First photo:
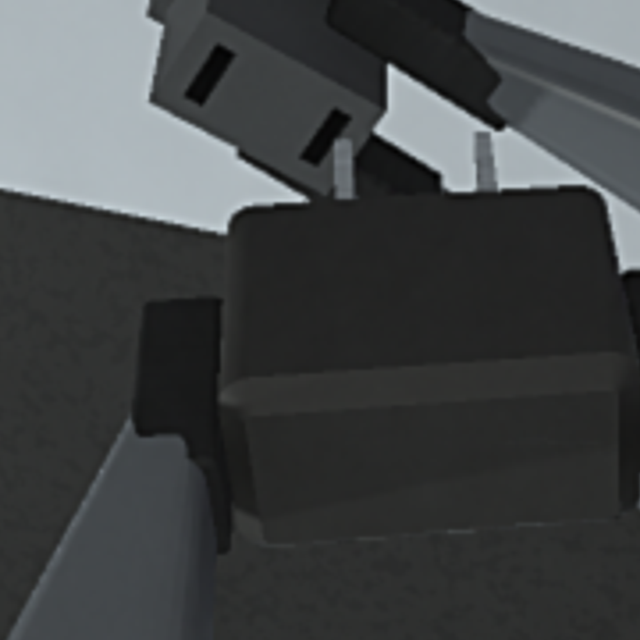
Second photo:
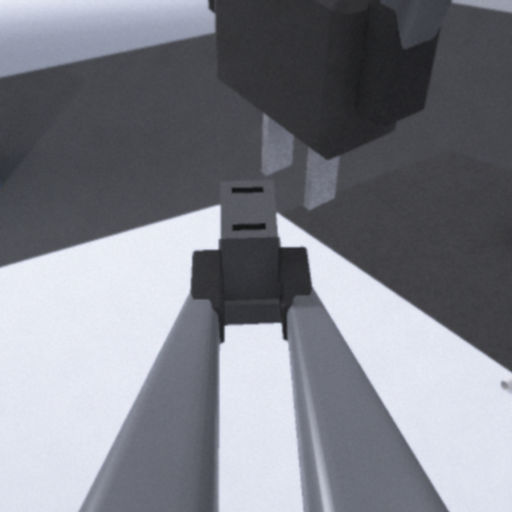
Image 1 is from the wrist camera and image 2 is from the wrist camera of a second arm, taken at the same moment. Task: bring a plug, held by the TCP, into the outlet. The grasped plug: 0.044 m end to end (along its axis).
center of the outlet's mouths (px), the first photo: (268, 106)
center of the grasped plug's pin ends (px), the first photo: (414, 162)
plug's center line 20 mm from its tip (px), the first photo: (424, 286)
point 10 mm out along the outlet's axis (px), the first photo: (262, 163)
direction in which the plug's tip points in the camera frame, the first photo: [-0.13, -0.65, 0.75]
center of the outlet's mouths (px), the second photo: (248, 208)
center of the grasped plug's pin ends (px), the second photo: (297, 186)
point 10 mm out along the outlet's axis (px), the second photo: (246, 168)
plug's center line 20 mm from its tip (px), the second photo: (304, 92)
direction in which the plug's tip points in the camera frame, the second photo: [-0.08, 0.68, 0.73]
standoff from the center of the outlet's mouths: 13.2 mm
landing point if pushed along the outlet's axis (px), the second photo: (296, 239)
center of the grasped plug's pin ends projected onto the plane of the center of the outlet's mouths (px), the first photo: (415, 89)
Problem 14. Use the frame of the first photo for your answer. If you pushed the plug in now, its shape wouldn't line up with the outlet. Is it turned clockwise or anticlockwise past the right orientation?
It's turned anticlockwise past it.
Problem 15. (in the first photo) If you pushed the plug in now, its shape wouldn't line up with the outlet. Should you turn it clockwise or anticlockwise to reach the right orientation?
Turn it clockwise.
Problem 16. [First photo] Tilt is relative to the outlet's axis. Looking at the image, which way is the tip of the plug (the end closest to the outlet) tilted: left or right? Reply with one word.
left
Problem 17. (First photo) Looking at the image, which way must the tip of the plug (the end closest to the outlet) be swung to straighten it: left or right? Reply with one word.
right
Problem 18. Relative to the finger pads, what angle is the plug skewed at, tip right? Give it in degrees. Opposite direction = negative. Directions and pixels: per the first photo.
0
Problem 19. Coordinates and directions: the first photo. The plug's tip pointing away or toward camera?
away
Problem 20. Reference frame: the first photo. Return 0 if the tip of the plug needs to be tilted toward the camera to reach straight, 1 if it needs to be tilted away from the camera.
0
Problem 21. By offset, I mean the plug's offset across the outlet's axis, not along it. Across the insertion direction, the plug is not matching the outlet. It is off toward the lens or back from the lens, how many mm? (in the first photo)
Toward the lens, 3.5 mm.
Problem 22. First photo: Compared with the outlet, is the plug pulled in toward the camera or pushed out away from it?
Pulled in
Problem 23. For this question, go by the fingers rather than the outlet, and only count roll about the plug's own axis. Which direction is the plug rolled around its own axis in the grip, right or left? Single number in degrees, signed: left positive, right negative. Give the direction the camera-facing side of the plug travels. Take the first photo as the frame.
0
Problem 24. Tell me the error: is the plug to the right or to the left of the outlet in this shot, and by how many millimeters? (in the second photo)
To the right, 9.9 millimeters
